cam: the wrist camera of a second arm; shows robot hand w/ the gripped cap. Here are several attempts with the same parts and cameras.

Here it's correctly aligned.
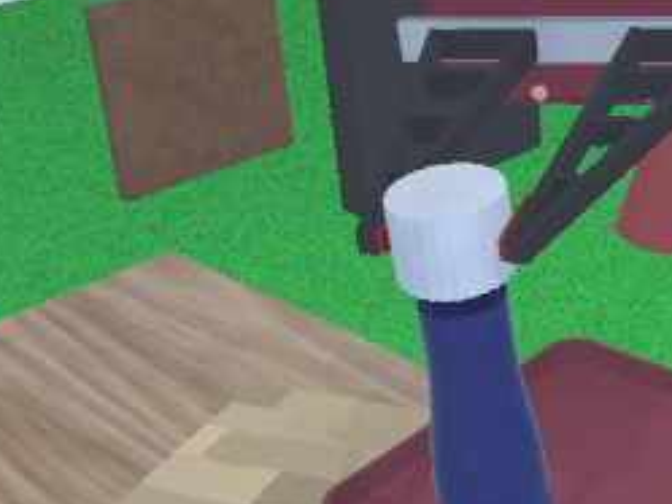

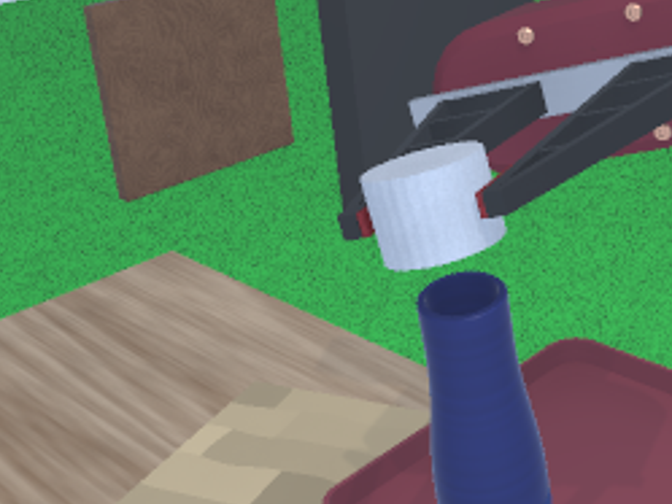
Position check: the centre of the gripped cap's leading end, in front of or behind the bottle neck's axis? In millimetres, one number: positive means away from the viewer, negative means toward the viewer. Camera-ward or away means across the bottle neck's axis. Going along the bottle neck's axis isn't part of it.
-4.5

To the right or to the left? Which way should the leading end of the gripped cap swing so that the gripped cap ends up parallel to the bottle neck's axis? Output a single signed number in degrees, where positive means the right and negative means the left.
-6
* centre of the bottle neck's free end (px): [461, 294]
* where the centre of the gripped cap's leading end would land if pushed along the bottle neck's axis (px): [455, 307]

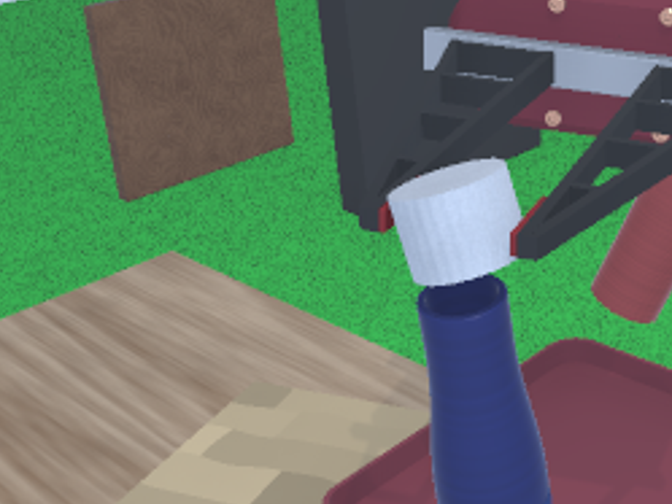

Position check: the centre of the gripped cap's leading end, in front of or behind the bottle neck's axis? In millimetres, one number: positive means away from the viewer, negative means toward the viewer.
0.1

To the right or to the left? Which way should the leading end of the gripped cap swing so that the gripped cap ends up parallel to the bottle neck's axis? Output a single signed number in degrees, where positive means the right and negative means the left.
-8
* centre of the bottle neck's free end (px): [461, 294]
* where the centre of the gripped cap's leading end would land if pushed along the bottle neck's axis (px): [476, 291]

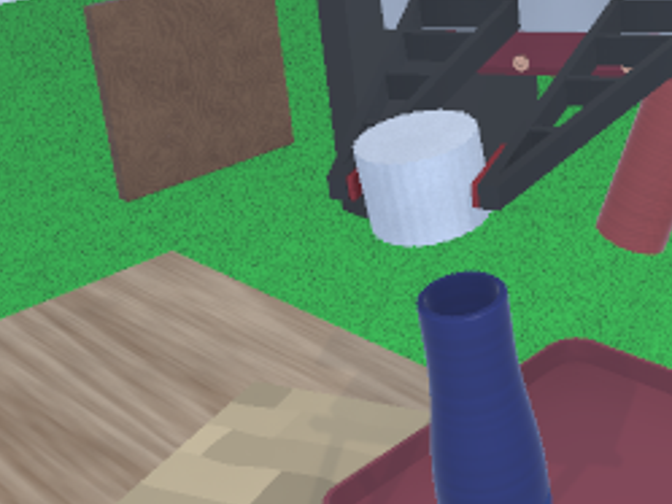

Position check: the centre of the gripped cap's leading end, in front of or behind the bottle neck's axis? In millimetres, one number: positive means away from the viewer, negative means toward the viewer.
3.5

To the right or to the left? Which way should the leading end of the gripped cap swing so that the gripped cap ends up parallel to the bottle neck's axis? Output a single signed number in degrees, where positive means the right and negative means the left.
-2
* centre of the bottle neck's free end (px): [461, 294]
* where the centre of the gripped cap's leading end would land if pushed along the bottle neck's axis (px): [444, 288]

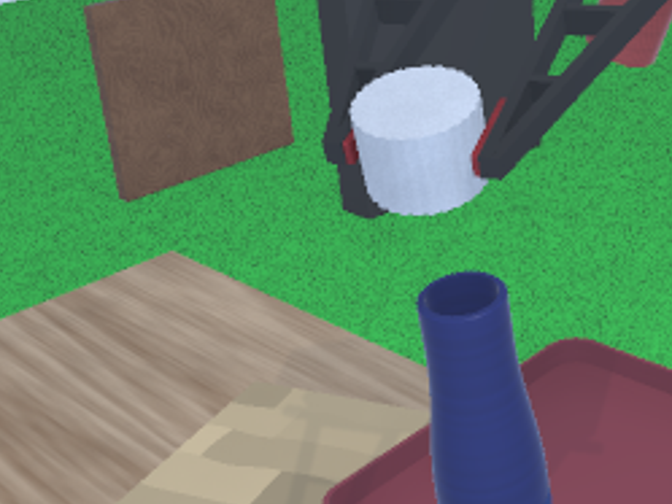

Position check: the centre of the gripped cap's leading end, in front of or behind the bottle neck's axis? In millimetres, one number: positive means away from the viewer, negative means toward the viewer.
1.7
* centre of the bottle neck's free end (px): [461, 294]
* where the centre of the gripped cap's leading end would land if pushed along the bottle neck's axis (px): [448, 292]

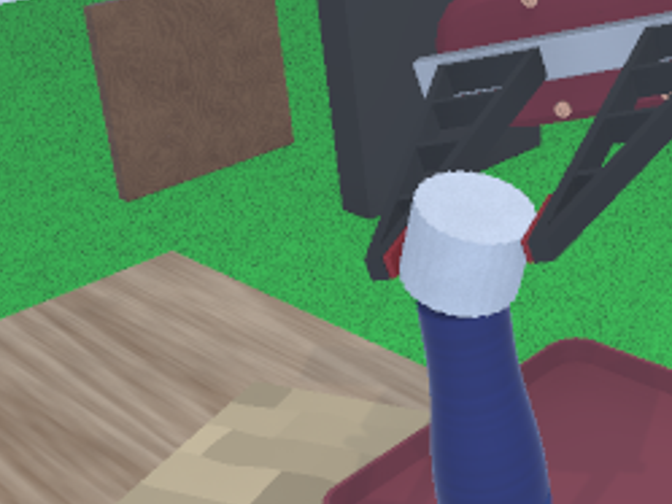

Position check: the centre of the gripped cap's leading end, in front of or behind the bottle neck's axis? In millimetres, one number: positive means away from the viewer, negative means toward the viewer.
-0.3

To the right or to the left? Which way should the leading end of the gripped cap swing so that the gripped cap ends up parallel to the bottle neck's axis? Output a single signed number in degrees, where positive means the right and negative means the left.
18
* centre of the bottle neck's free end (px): [461, 294]
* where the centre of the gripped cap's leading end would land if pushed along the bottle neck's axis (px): [462, 295]

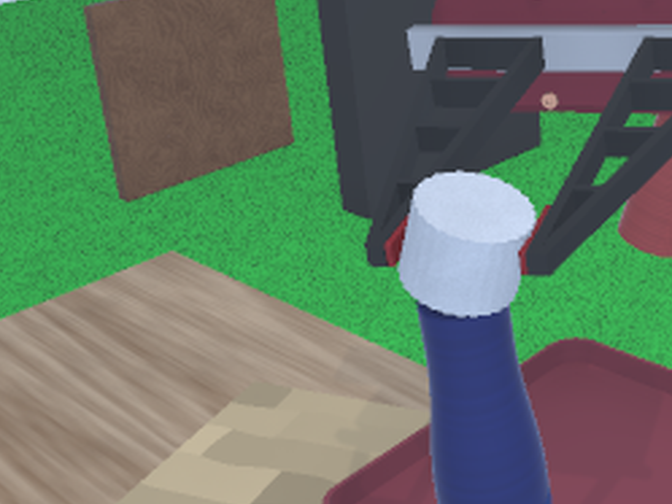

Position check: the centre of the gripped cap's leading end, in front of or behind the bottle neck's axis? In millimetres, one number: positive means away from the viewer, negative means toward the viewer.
-0.2

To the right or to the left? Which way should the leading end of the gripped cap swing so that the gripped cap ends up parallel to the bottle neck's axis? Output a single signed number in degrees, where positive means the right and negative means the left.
18
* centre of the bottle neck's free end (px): [461, 294]
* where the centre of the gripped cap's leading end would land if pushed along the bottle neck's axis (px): [461, 295]

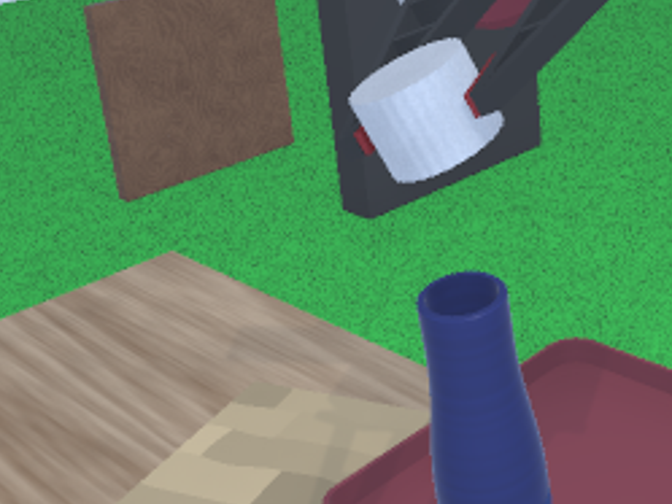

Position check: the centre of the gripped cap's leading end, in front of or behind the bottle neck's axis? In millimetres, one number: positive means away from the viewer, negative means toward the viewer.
5.2

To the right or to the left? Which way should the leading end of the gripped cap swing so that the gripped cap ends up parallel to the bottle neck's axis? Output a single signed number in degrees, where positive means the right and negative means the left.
-19
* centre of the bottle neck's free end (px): [461, 294]
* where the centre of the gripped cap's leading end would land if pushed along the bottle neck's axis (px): [469, 280]
